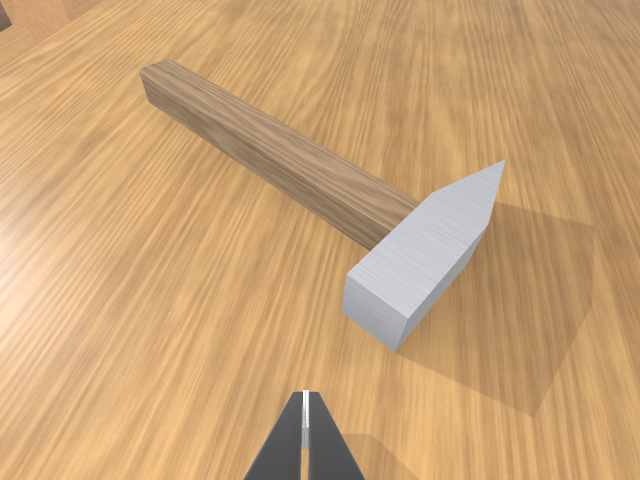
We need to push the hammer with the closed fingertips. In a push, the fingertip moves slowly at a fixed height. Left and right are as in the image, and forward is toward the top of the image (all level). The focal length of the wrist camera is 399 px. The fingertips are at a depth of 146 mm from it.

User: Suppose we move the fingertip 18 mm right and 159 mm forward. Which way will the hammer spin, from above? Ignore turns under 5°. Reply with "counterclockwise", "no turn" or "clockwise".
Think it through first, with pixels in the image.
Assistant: The push goes from (305, 399) to (341, 138).
In the image, it goes mostly up.
The center of mass is at (406, 235). Projected to the push's height, it's at (405, 241).
The push's line passes left of the center of mass.
Pushing up, left of the center of mass, turns it clockwise.
Answer: clockwise
